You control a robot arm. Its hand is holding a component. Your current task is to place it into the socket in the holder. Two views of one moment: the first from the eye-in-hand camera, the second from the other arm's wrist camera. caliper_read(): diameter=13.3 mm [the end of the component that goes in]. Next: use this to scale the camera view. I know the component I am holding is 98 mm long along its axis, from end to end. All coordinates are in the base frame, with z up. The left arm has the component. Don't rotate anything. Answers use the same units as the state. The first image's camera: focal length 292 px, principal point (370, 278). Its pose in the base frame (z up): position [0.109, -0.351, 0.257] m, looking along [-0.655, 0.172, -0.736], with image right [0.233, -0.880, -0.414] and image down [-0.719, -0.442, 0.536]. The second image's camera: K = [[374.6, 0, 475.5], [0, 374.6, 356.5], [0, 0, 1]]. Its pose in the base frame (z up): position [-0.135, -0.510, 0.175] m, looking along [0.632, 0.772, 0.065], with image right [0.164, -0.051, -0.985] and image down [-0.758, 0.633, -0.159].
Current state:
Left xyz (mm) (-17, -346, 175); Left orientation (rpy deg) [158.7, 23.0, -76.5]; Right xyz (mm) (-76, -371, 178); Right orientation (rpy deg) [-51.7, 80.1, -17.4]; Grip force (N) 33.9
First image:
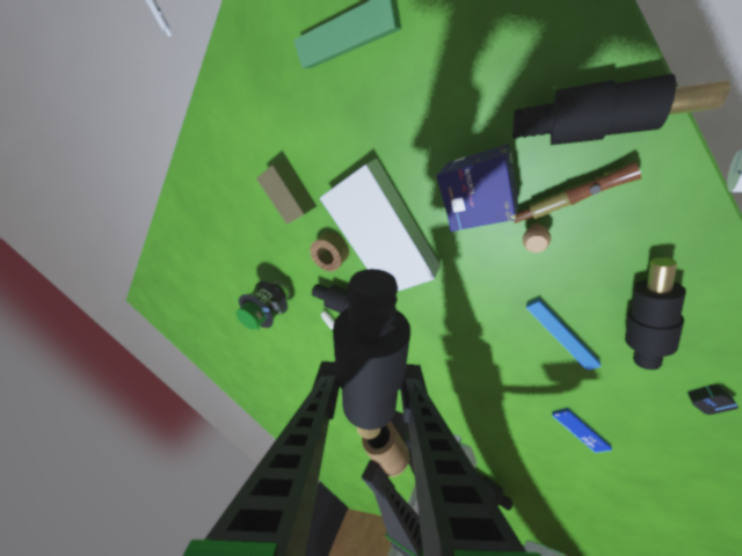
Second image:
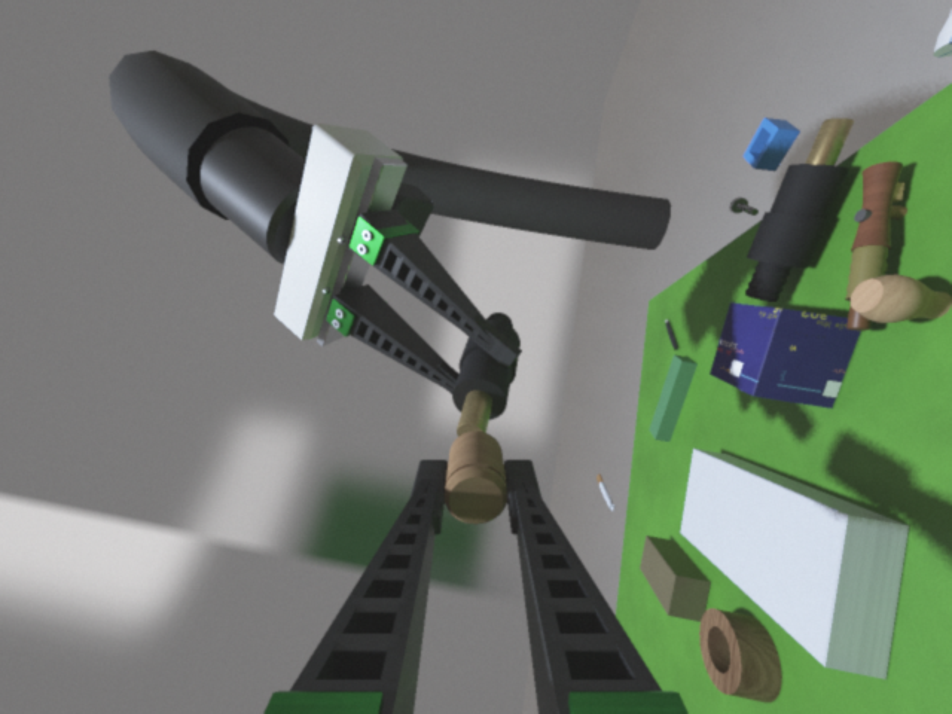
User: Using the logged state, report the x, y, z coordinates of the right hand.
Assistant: (-76, -371, 178)
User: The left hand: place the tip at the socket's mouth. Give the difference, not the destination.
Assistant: (-13, -8, -4)
